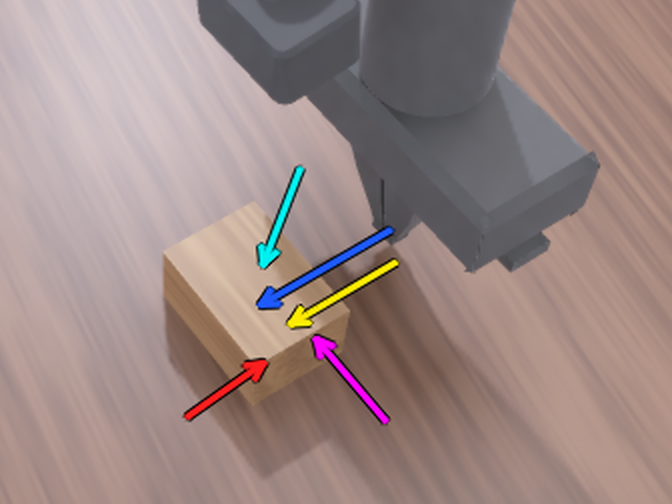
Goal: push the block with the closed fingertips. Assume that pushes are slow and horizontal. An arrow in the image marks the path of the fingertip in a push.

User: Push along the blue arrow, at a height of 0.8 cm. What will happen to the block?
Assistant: It slides along with almost no turn.
